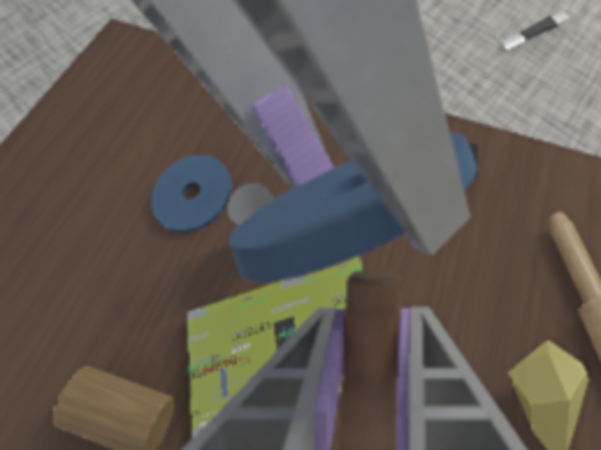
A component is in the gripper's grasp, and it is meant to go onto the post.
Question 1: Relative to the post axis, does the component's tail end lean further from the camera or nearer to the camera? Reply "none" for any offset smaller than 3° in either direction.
Nearer
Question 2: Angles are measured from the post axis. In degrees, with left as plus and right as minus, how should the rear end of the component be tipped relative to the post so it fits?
-22°
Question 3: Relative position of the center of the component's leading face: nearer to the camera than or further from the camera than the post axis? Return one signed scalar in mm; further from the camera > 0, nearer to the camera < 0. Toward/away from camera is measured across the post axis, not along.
-5.0
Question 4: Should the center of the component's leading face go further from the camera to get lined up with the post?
Yes
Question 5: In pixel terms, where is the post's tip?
[374, 273]
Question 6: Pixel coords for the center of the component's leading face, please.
[361, 212]
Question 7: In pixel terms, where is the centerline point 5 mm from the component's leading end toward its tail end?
[352, 185]
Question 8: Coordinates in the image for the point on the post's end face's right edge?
[397, 274]
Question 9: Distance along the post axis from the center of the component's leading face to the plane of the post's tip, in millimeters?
10.7 mm
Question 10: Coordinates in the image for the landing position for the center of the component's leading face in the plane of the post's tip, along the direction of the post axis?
[359, 280]
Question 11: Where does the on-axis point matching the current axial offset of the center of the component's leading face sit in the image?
[376, 209]
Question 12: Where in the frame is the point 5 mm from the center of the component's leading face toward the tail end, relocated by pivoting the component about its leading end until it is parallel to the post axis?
[363, 182]
